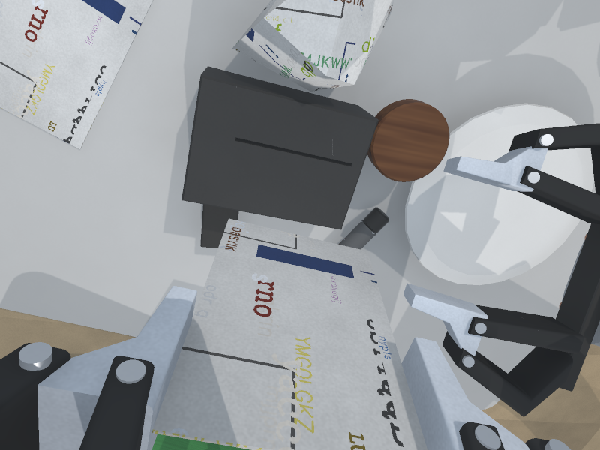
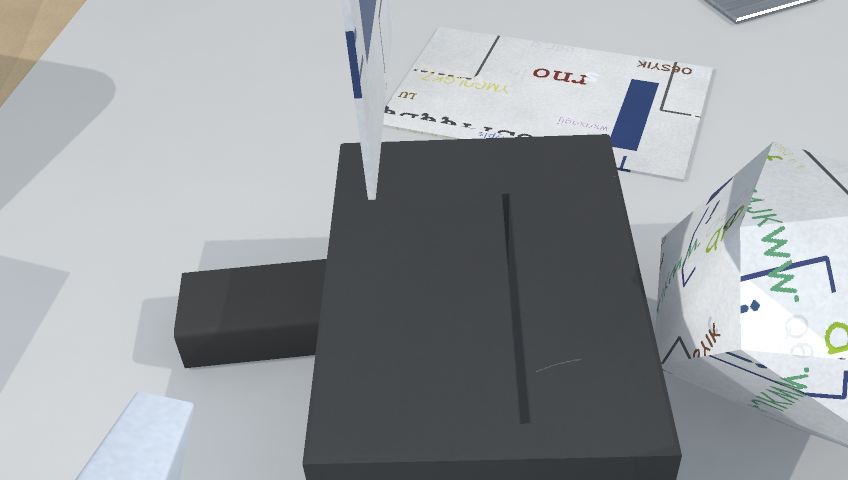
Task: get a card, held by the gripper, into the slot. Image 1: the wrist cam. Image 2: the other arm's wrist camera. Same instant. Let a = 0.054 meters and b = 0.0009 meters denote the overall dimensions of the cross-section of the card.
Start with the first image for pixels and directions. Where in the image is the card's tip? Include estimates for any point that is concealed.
(299, 235)
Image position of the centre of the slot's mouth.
(295, 152)
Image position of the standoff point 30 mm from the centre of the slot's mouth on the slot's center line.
(304, 175)
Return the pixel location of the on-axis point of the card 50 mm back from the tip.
(299, 325)
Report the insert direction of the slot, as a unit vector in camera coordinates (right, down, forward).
[-0.12, -0.44, 0.89]
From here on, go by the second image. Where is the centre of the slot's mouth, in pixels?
(514, 293)
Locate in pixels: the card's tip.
(383, 94)
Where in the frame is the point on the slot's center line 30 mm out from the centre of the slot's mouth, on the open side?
(517, 158)
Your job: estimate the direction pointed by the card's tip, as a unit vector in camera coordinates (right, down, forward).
[0.07, 0.80, 0.59]
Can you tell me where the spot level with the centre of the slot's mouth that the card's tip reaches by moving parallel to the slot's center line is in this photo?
(403, 303)
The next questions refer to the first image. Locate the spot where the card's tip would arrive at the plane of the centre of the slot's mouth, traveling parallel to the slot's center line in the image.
(288, 192)
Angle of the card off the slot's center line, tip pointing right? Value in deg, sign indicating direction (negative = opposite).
7
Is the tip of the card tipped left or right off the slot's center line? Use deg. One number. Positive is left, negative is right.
-7
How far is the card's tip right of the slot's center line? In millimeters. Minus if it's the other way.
-8.7
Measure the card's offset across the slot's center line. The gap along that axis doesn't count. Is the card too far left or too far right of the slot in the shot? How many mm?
Left, 8.7 mm
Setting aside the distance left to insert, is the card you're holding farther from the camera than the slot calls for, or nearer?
Farther
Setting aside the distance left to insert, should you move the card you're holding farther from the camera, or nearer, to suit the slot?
Nearer
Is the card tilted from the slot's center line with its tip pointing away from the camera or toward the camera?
away
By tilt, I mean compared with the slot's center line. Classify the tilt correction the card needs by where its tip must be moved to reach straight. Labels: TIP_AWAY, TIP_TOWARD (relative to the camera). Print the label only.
TIP_TOWARD
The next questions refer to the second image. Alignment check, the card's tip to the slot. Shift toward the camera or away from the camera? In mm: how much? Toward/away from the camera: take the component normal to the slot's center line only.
away, 1.4 mm
